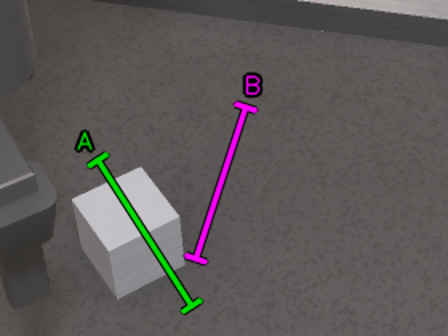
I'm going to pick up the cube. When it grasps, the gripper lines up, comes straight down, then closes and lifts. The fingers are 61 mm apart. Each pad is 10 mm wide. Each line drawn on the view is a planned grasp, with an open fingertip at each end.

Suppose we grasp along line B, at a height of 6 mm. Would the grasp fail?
Yes.
